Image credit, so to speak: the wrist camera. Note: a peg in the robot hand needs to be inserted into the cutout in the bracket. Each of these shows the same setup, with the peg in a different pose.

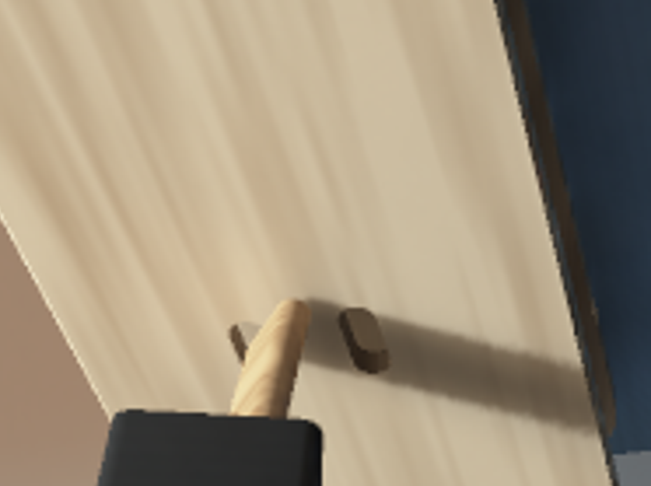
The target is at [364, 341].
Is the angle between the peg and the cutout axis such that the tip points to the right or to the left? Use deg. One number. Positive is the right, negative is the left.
+3
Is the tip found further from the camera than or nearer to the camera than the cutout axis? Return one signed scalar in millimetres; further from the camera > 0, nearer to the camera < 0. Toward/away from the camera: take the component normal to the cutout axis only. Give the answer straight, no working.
-1.3

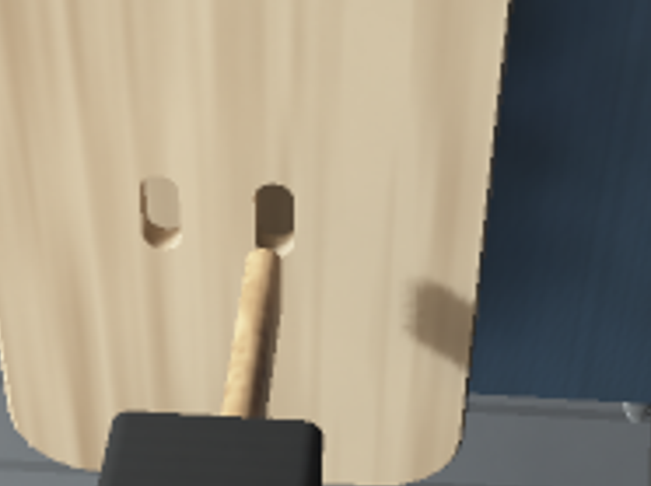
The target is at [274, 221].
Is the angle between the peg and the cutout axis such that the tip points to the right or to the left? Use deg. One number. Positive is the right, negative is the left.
0
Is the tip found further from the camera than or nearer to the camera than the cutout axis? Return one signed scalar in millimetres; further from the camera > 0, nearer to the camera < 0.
0.0

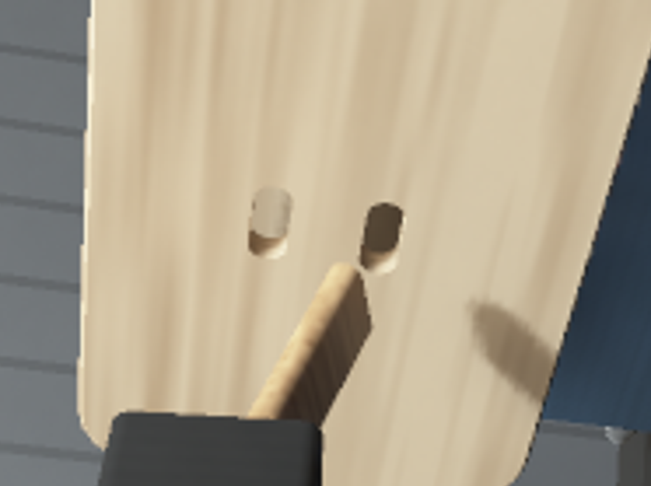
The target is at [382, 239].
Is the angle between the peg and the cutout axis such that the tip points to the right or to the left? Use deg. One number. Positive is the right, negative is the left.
+17
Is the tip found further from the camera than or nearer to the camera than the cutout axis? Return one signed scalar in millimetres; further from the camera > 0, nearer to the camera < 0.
-0.4

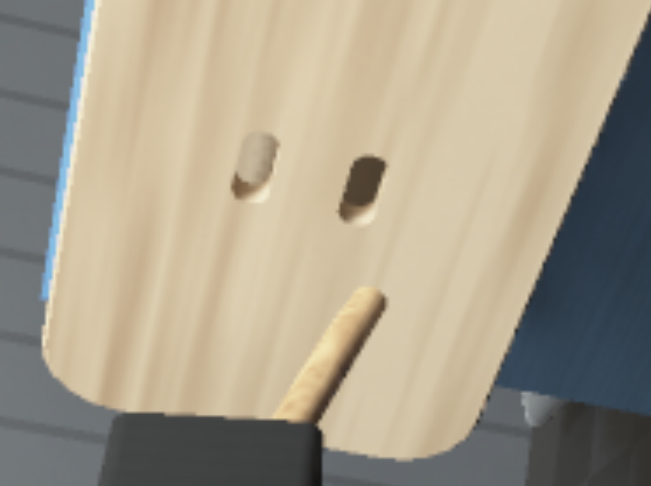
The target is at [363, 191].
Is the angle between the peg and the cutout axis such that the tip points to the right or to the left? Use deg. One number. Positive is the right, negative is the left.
+18
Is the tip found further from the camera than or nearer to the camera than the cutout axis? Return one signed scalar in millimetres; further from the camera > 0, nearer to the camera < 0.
+1.4

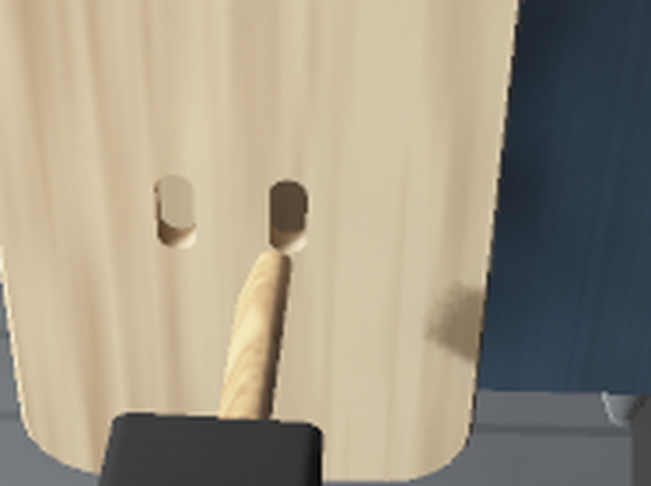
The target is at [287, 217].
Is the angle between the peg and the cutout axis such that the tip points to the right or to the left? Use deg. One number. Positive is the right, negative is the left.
+2
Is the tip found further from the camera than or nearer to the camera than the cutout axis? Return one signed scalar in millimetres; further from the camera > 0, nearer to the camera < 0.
-1.0

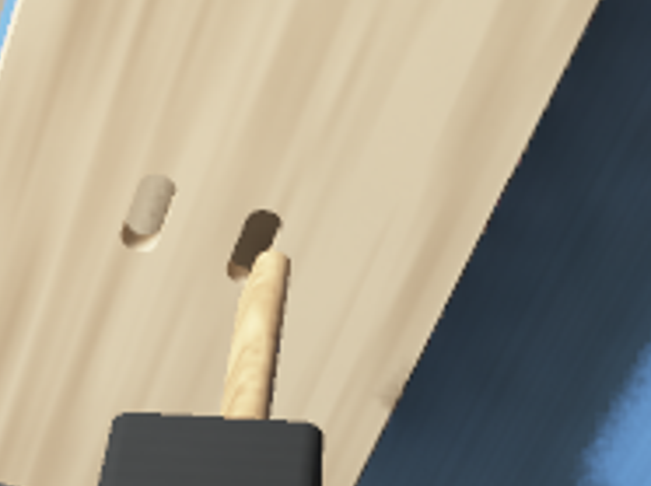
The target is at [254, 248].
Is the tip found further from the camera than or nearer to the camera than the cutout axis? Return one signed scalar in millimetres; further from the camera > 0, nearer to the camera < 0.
-3.7

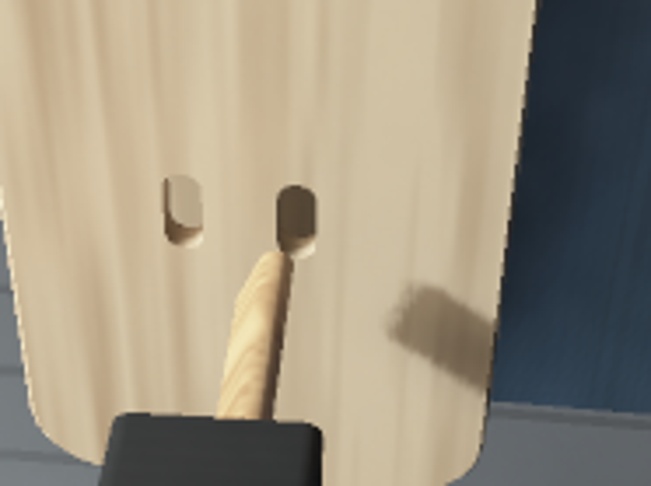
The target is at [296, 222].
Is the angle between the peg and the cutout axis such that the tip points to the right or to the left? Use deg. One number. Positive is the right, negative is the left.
-2
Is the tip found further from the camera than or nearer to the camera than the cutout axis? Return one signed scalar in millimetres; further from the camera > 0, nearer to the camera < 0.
+1.0

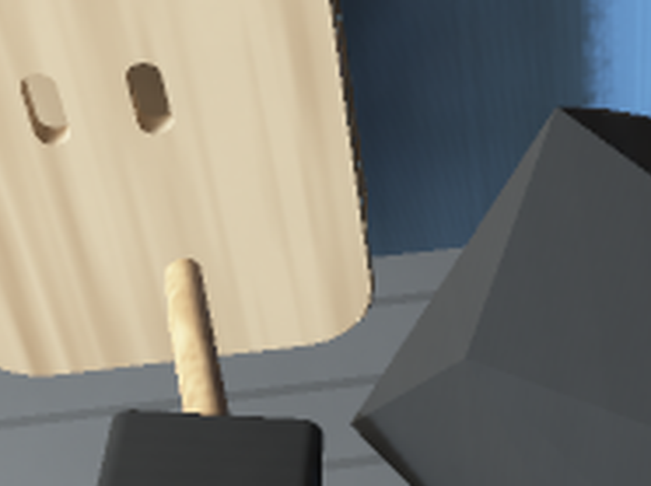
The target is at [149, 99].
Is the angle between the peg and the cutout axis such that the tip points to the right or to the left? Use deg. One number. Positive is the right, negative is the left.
-8
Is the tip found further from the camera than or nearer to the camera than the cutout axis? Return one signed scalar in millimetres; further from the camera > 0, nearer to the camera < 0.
-0.9
